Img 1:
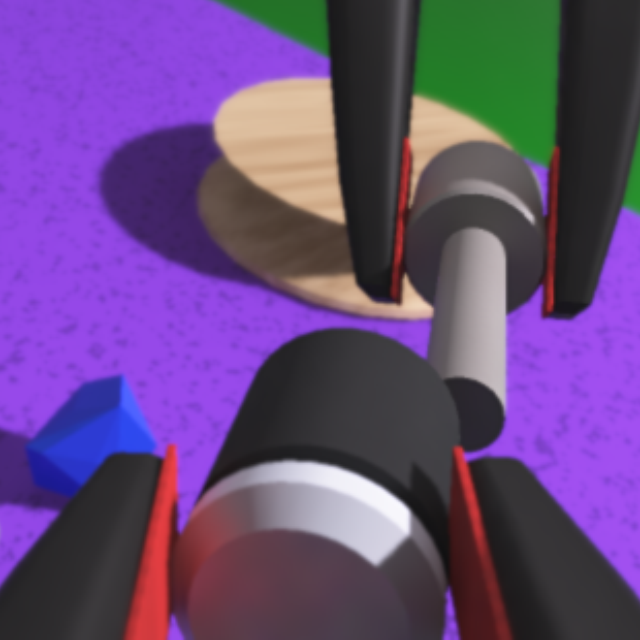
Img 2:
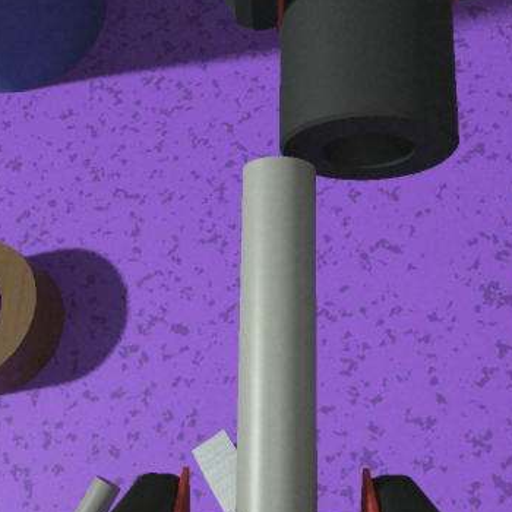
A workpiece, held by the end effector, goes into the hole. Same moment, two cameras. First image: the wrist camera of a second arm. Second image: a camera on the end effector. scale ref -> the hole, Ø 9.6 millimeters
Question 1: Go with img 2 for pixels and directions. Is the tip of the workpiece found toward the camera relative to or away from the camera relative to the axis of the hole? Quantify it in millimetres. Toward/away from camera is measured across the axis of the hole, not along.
1.2 mm toward

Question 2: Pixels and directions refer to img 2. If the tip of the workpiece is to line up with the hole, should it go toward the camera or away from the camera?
away

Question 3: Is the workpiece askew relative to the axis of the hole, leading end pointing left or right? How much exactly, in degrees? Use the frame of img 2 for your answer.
0.1 degrees left

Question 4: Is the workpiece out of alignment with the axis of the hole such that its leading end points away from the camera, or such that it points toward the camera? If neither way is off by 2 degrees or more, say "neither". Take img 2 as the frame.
neither
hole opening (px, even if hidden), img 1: (351, 423)
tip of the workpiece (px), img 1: (461, 415)
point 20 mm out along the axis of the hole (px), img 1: (378, 319)
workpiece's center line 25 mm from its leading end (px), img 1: (471, 289)
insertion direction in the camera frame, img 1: [-0.20, 0.27, -0.94]
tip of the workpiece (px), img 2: (279, 170)
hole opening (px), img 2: (368, 151)
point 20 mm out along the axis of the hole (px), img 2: (372, 346)
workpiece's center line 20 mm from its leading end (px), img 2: (277, 369)
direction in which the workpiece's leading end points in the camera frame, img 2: [0.01, -0.97, 0.25]
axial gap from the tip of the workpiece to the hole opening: 2.4 mm
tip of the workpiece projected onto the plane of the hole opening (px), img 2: (279, 148)
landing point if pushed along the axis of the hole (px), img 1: (460, 430)

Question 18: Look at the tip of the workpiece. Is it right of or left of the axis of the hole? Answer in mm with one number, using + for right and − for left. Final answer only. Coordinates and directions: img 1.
9.0
